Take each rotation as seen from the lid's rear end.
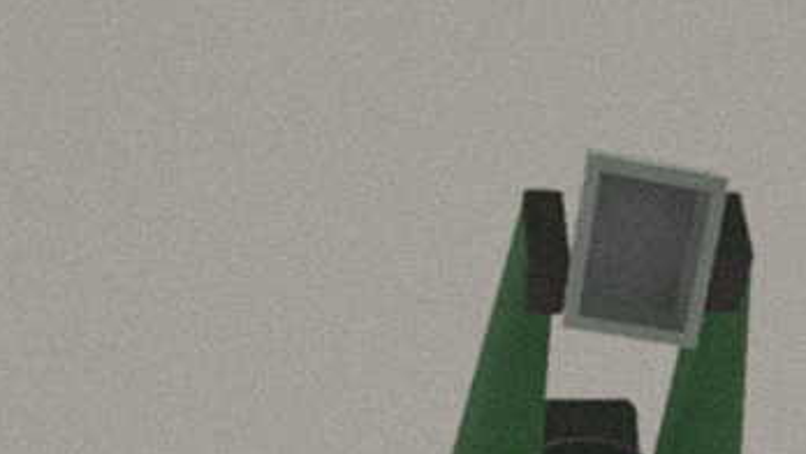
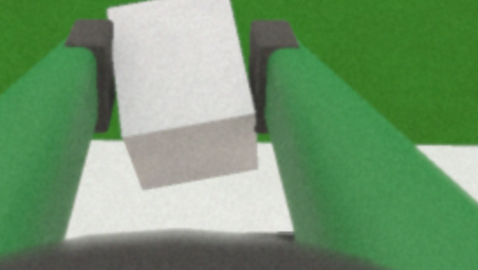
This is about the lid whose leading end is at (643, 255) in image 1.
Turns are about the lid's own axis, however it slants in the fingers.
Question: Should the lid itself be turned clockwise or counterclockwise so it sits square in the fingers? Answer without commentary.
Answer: clockwise
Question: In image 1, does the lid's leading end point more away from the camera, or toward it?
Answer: toward
